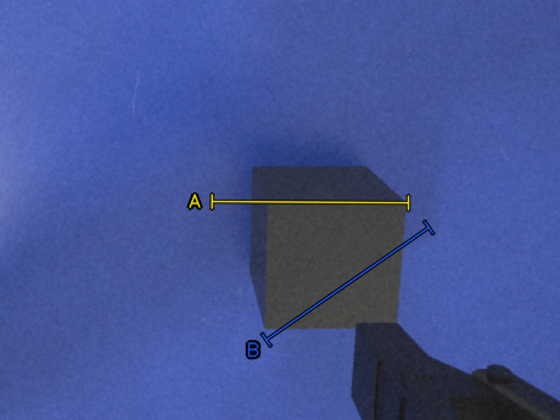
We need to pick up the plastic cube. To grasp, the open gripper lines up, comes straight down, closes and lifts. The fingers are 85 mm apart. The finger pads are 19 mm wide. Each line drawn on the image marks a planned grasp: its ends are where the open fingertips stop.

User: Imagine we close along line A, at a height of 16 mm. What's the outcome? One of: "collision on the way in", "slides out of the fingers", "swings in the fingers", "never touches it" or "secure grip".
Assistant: secure grip
